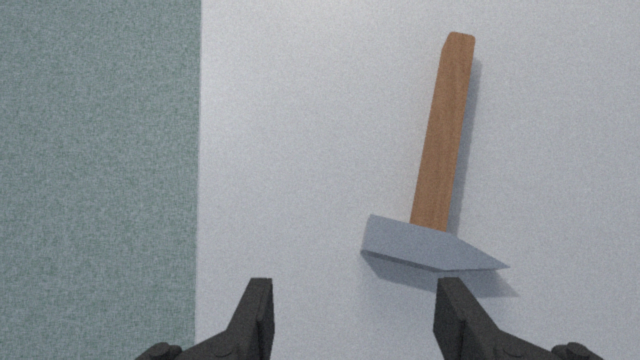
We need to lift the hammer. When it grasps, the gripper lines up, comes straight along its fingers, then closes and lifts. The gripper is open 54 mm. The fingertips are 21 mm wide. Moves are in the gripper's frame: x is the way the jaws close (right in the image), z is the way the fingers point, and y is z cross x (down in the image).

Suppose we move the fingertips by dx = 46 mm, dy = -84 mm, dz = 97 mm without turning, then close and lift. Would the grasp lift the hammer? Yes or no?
No
